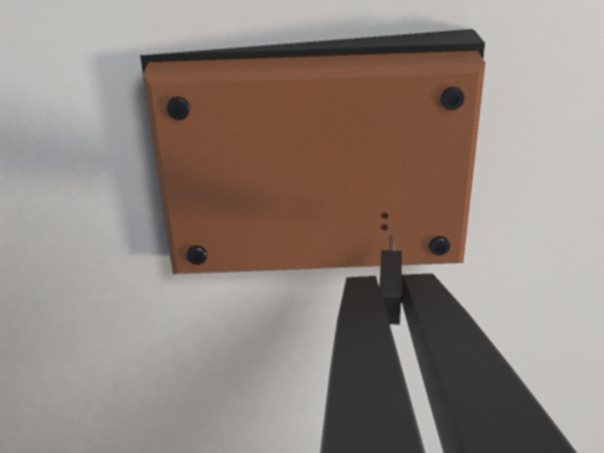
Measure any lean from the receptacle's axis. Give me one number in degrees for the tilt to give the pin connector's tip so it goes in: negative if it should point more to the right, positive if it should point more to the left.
+8°
